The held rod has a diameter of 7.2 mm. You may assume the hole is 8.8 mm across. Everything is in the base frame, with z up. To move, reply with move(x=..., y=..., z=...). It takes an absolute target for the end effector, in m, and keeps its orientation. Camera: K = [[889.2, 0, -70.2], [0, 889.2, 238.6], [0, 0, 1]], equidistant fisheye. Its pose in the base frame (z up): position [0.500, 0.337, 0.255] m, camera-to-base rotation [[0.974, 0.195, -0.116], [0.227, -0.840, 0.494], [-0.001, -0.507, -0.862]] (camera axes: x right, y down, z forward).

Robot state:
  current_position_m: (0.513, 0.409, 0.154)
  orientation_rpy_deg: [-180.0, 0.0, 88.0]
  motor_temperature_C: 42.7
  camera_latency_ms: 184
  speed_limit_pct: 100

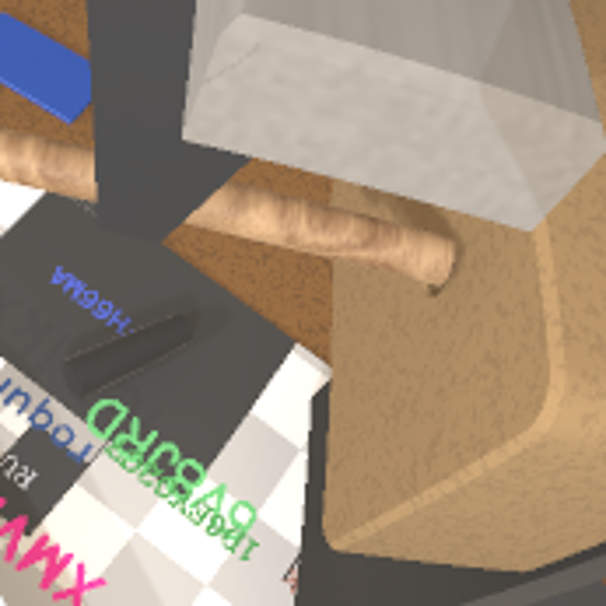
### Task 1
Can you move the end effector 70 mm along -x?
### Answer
move(x=0.443, y=0.409, z=0.154)
